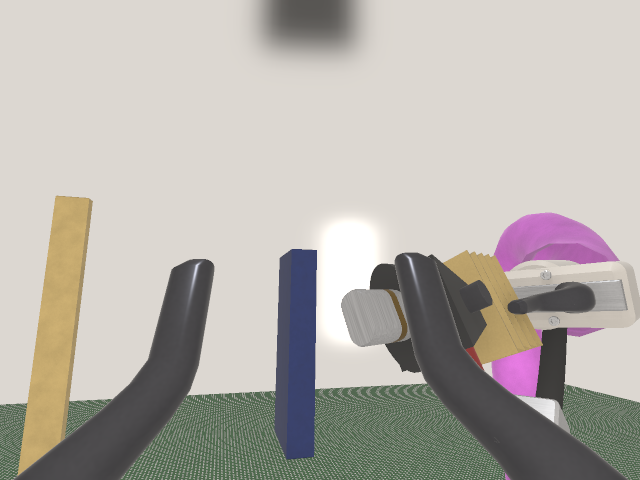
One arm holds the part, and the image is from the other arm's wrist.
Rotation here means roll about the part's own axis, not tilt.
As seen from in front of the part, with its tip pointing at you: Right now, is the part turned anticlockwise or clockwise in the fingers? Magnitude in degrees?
20.0 deg anticlockwise
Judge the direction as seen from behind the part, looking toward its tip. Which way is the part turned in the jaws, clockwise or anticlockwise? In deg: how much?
20.0 deg clockwise
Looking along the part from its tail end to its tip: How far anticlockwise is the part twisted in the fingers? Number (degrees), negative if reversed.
-20.0
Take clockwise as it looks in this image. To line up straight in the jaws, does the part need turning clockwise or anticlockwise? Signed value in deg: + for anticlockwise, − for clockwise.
-20.0
